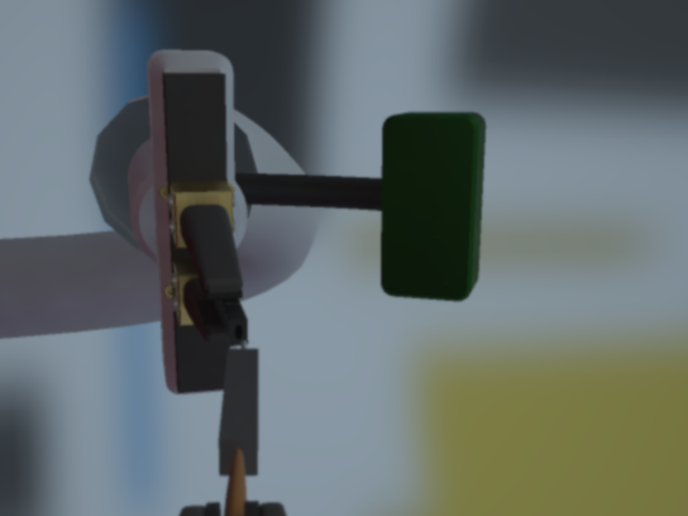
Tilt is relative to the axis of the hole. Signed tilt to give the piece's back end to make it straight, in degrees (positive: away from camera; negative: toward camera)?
+3.7°

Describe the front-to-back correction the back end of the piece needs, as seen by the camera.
Leaning away from the camera

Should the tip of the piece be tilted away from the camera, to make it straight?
No

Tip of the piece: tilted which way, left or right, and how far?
9.2° to the right

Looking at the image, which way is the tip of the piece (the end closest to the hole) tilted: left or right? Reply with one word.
right
